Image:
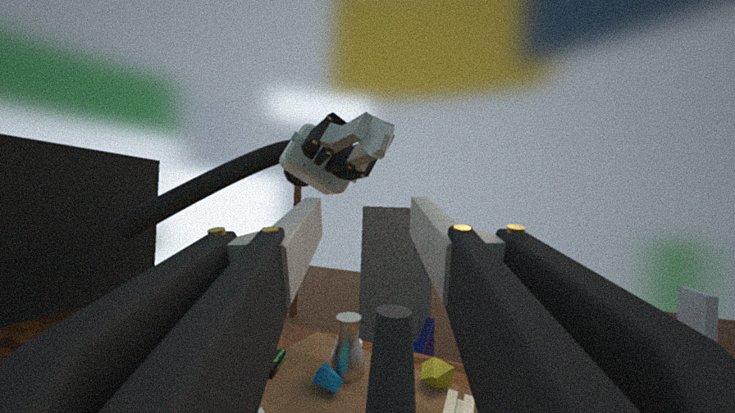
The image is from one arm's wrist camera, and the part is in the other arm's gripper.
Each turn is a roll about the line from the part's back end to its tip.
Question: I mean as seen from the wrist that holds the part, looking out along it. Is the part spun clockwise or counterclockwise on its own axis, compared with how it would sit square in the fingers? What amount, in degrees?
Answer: clockwise, 18°
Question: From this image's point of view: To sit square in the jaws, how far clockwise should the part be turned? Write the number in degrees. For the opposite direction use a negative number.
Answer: 18
